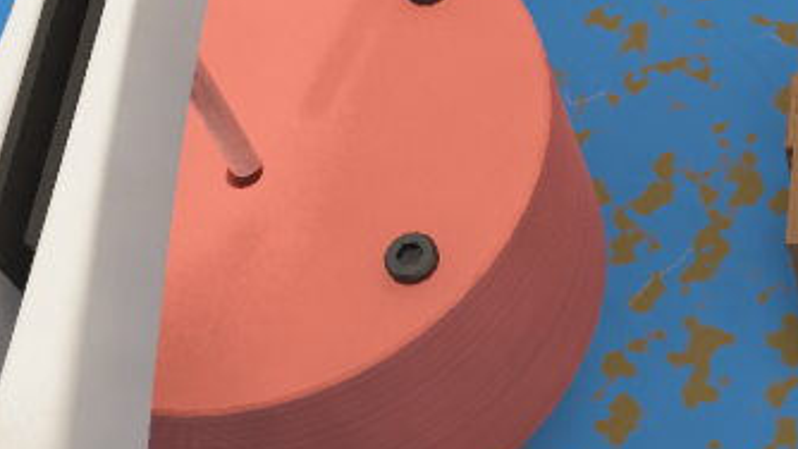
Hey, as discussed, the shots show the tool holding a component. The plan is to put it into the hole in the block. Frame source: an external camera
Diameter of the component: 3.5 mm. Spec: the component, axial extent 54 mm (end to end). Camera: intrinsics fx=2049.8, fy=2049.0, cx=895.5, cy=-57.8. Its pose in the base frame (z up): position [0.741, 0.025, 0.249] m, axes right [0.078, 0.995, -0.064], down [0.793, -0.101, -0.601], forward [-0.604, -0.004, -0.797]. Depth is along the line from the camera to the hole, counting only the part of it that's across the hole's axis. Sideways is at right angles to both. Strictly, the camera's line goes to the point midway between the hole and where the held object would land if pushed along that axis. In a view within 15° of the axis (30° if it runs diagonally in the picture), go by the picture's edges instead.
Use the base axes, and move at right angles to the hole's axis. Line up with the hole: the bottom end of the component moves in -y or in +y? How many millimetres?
-y, 3 mm

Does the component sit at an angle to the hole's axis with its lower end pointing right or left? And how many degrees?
0°

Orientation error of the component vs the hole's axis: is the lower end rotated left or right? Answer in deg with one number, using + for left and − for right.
0

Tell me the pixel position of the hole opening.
(244, 171)

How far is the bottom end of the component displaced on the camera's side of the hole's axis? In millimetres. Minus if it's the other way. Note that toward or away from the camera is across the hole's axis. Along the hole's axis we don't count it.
6

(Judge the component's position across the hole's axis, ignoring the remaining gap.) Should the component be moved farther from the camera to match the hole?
Yes

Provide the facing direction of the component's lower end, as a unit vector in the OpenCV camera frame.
[0.04, 0.58, 0.82]

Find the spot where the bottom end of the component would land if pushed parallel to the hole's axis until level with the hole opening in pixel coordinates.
(268, 201)

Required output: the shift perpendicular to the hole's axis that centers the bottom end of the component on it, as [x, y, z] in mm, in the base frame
[-4.6, -3.4, 0.0]

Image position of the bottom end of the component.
(246, 164)

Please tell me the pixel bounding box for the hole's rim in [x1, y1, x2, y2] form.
[225, 155, 263, 187]

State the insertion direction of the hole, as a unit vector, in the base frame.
[0.00, 0.00, -1.00]

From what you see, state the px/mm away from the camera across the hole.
6.6

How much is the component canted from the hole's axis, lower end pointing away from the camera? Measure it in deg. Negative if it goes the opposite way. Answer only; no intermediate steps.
2

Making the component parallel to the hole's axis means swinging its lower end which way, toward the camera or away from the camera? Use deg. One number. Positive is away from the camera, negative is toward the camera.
-2

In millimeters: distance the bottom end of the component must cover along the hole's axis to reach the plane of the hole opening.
8 mm
